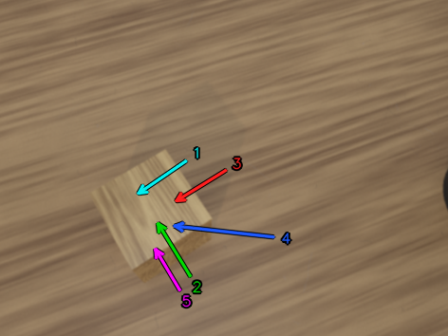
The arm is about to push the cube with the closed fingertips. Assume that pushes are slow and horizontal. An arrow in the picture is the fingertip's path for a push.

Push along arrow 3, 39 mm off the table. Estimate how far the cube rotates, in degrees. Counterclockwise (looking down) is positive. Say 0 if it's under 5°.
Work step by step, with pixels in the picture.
The push goes from [225, 170] to [176, 200].
In the picture, it goes mostly left.
The center of mass is at [154, 218]. Projected to the push's height, it's at [153, 214].
The push's line passes through the center of mass.
Pushing left, through the center of mass, slides it with almost no turn.
Answer: 0
